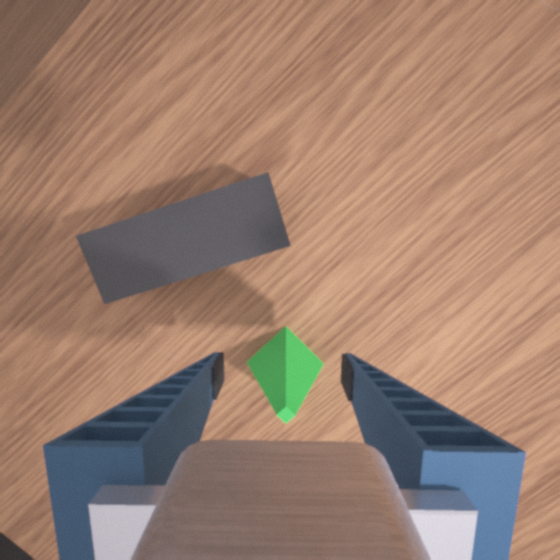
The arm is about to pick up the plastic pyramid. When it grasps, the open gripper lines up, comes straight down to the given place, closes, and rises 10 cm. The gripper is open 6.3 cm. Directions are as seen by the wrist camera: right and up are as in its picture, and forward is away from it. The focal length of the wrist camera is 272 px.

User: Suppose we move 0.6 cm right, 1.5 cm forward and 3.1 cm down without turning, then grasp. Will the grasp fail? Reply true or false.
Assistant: false

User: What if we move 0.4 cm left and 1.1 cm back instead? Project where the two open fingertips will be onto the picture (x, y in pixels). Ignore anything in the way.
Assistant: (212, 373) and (338, 374)

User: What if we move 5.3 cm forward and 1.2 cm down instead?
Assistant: (239, 358) and (324, 359)

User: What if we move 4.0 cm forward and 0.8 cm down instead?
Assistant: (236, 359) and (327, 360)

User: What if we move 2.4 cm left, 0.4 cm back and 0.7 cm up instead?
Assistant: (178, 355) and (297, 356)
